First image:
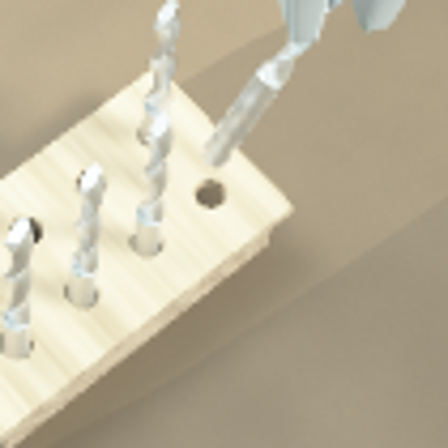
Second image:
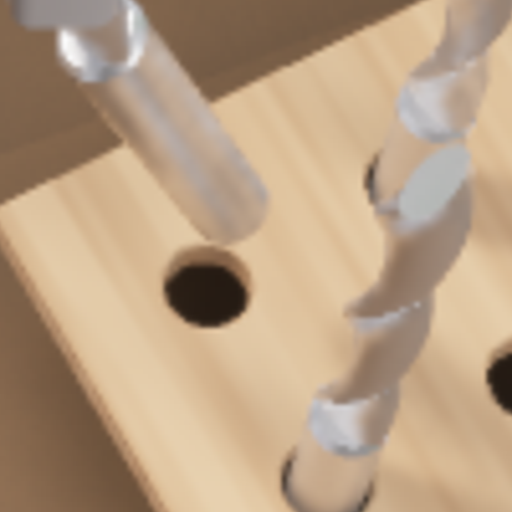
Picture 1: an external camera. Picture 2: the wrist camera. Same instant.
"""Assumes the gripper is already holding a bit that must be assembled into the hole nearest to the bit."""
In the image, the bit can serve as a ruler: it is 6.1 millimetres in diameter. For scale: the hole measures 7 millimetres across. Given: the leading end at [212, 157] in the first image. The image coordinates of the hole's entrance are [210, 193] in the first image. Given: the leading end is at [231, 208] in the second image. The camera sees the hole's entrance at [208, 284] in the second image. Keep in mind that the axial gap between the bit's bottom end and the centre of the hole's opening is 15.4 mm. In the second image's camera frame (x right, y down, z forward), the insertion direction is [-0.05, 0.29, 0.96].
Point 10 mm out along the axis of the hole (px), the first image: [213, 172]
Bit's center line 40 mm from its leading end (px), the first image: [289, 50]
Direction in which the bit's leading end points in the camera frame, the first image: [-0.33, 0.68, 0.66]
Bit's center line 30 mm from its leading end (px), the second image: [106, 44]
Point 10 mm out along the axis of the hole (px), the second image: [219, 231]
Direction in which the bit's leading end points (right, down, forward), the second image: [0.30, 0.22, 0.93]
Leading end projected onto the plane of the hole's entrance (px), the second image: [213, 292]
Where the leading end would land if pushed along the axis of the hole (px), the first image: [207, 191]
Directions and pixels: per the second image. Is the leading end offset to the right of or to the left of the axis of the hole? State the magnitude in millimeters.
Right, 0.5 mm
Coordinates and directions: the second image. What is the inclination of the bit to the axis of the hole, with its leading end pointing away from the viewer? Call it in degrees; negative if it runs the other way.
8
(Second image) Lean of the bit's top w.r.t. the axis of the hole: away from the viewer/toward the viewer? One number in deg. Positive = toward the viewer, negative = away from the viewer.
8
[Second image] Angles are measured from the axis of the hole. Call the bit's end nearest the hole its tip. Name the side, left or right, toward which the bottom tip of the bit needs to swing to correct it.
left
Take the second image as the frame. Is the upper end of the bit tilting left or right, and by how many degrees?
Left, 19 degrees
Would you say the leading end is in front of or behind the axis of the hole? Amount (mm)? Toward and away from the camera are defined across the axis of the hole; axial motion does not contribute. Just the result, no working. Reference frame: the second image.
In front, 0.5 mm
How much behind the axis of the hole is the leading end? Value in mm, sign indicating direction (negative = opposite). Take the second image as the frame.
-0.5
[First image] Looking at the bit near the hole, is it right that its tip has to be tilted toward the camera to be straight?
No
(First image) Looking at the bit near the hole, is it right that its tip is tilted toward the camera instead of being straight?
Yes
